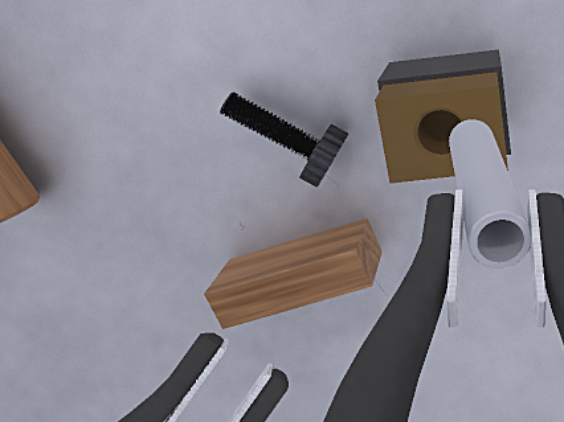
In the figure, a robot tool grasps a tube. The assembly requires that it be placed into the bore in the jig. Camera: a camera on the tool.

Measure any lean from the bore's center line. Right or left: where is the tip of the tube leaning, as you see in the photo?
left
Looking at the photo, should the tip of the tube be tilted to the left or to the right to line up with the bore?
To the right.
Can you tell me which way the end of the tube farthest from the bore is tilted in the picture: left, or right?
Right
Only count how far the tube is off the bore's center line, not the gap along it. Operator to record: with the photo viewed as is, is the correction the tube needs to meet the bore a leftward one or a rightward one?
Leftward
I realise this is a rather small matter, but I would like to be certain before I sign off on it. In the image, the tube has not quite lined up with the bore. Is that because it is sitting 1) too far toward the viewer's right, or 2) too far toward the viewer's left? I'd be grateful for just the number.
1
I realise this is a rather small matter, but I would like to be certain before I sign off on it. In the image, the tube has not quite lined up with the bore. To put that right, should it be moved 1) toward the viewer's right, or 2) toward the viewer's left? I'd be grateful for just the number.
2
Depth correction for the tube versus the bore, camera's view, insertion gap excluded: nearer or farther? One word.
farther
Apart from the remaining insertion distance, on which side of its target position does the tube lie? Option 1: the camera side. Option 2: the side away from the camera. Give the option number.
1
